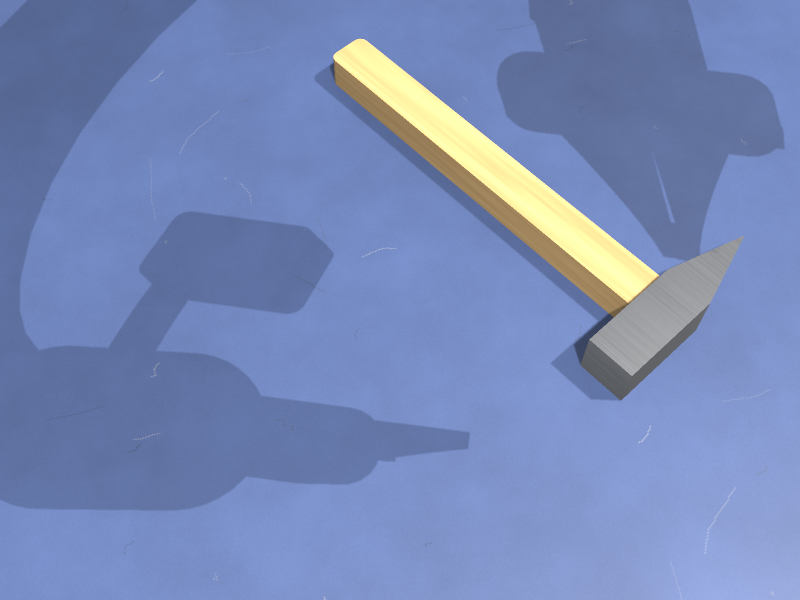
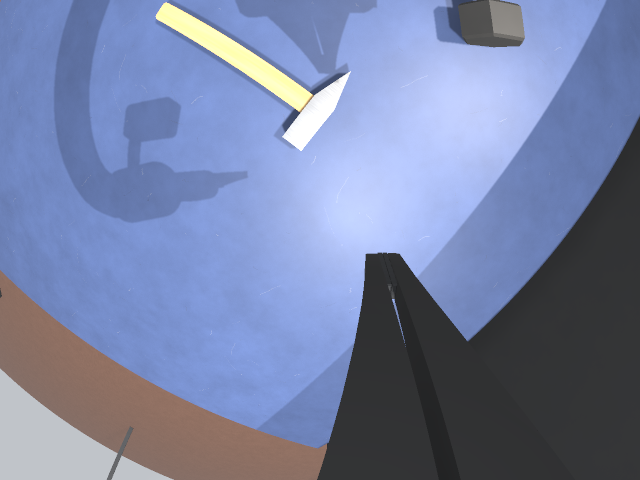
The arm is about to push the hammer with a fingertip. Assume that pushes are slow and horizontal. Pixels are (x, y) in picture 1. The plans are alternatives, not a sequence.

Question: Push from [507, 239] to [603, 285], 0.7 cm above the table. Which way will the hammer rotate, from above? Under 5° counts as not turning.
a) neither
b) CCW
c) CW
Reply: c

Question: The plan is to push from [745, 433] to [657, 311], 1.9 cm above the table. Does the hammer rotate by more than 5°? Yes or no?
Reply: No

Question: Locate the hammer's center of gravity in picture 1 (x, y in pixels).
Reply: [636, 299]
